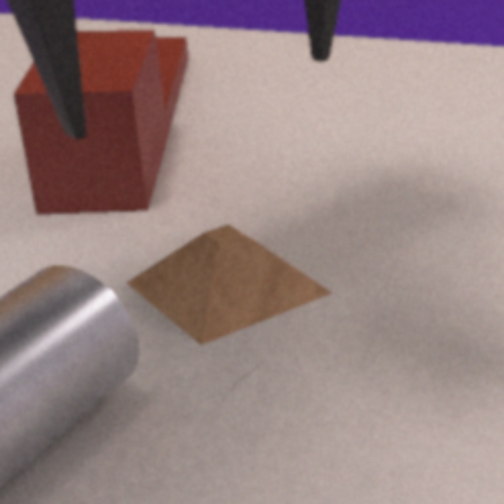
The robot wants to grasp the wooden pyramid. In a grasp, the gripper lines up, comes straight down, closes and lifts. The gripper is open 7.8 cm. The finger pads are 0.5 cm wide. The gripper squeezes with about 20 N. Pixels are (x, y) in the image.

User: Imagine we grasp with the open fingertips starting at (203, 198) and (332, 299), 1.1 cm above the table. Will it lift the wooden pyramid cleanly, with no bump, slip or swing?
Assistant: No
